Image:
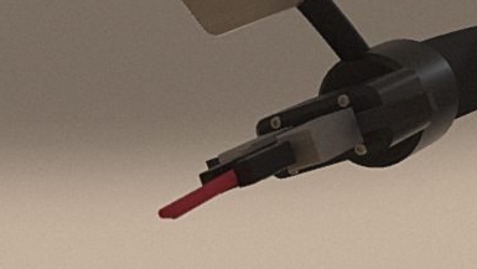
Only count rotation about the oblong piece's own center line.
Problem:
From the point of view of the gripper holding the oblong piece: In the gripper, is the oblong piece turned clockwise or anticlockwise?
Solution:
Anticlockwise
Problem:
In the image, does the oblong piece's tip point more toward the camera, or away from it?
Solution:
Toward
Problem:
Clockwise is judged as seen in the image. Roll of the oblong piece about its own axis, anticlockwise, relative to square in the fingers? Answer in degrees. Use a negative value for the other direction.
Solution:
-15.0
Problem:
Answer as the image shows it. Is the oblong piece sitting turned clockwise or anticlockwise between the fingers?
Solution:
Clockwise
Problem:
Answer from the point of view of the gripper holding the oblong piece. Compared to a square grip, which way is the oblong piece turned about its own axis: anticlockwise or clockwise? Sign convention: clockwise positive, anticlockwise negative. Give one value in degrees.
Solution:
-15.0
